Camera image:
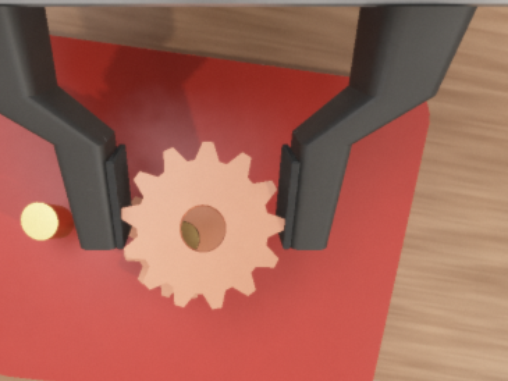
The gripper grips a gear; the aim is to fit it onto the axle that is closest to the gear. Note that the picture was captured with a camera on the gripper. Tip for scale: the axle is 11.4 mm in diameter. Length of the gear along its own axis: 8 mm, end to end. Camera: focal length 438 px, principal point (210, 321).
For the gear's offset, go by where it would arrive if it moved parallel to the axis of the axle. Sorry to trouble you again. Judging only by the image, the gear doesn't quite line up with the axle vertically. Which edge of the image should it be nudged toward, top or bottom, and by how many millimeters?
Bottom, 3.5 mm

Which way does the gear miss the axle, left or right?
right

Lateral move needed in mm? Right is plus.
-7.4 mm

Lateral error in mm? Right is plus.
7.4 mm
